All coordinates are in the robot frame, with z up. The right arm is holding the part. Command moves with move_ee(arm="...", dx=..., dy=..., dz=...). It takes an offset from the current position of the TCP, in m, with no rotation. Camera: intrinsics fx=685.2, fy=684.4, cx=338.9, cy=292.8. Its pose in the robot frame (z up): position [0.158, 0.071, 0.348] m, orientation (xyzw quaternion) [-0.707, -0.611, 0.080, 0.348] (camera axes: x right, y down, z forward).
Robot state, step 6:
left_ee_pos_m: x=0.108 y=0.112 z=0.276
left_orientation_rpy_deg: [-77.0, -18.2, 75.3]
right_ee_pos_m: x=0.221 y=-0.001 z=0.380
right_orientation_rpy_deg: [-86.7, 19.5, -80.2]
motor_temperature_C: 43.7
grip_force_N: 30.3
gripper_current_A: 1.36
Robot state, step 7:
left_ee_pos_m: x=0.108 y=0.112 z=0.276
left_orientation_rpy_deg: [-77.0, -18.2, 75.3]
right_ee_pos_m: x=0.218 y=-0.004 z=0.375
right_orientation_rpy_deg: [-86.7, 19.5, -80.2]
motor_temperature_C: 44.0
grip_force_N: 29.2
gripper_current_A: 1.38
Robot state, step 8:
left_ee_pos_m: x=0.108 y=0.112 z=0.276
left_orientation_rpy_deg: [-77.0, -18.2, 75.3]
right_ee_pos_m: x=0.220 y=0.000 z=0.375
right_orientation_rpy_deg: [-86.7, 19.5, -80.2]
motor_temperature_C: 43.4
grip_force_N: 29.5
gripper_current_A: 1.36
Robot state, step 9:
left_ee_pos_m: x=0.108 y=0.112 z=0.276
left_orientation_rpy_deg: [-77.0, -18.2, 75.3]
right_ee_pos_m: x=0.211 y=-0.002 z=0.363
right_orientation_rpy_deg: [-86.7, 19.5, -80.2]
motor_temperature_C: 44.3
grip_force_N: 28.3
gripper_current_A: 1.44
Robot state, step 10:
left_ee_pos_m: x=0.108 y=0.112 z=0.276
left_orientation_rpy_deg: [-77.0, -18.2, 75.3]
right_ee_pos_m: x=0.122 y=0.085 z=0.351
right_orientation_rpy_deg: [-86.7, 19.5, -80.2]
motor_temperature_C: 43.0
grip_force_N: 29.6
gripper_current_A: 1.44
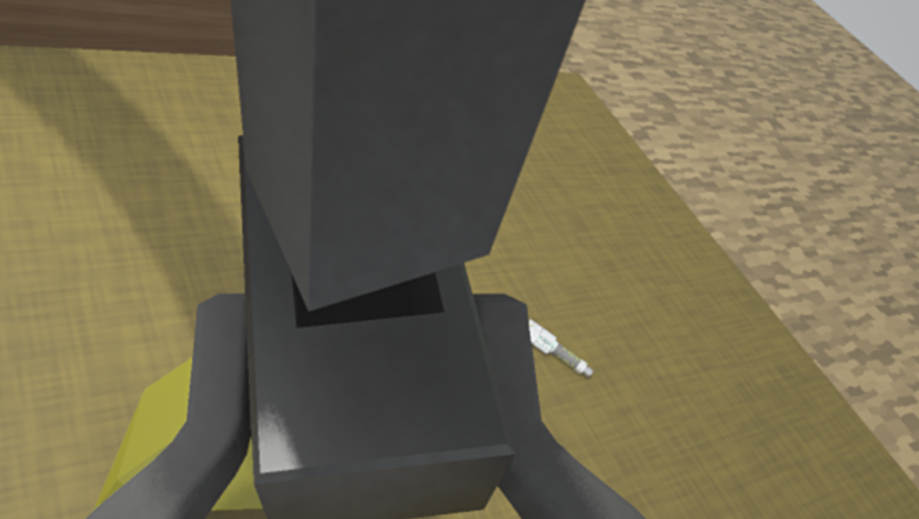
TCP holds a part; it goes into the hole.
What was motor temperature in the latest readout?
43.0 C

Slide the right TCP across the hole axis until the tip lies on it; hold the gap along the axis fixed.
move_ee(arm="right", dx=-0.009, dy=0.002, dz=0.001)
